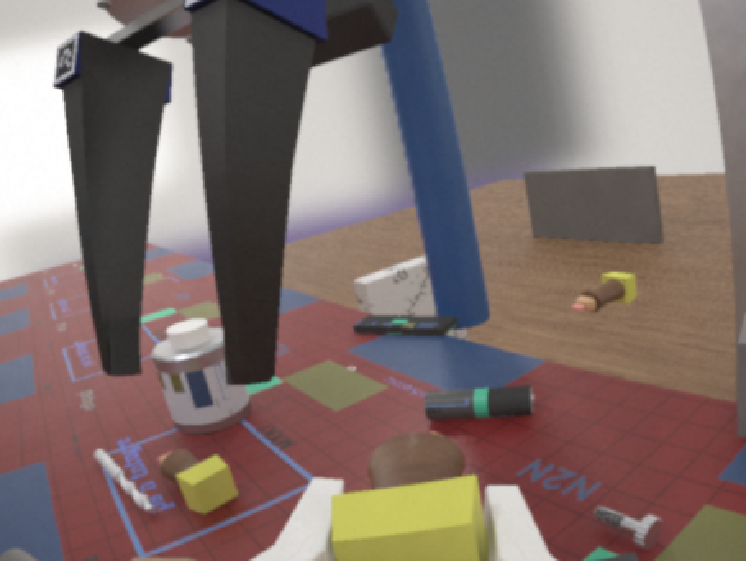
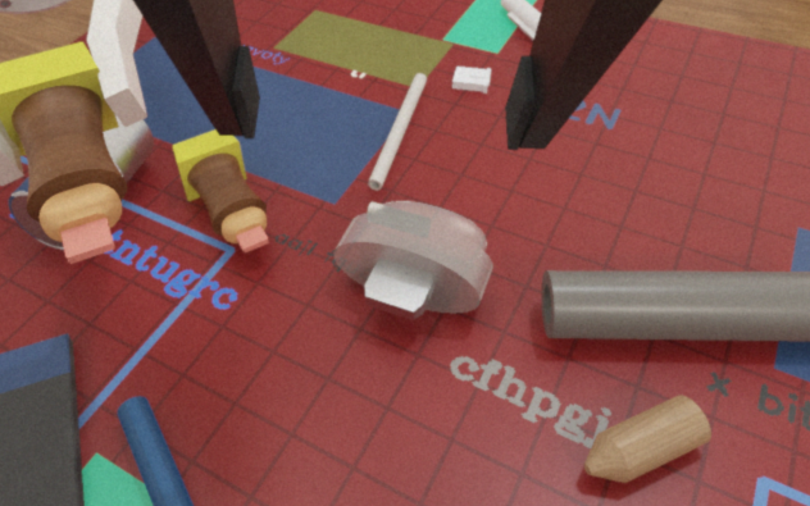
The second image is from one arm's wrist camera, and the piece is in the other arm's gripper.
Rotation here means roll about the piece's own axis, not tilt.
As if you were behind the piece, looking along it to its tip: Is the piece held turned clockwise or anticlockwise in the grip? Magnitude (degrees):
12 degrees anticlockwise
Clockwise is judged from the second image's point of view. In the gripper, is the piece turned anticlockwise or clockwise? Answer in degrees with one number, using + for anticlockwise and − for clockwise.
-12
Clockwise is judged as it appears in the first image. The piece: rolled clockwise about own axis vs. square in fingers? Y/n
No
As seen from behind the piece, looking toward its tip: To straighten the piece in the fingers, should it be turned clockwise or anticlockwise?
Clockwise
